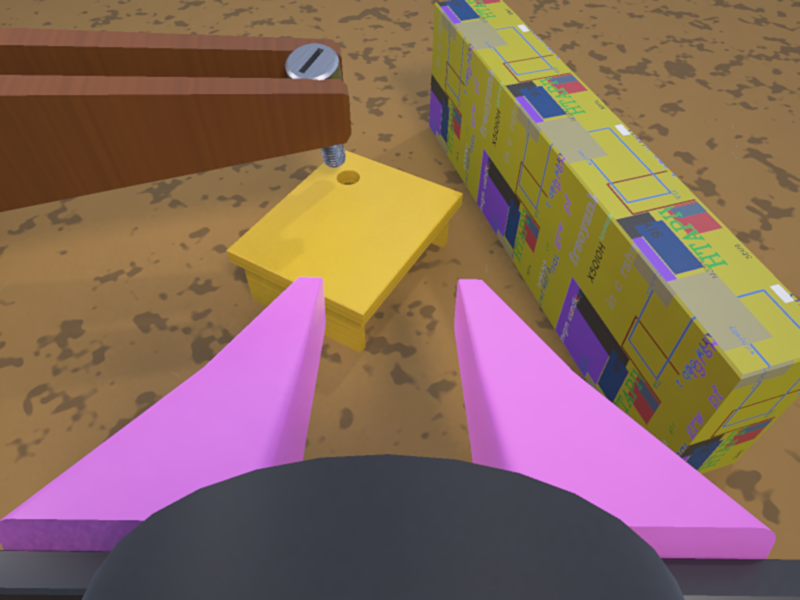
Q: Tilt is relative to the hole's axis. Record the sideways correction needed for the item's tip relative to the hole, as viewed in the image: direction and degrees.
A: Left, 5°
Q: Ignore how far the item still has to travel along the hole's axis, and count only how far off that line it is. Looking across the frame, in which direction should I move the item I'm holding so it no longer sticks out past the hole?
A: To the right.
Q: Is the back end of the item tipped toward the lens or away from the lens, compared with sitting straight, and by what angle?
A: Toward the lens, 14°
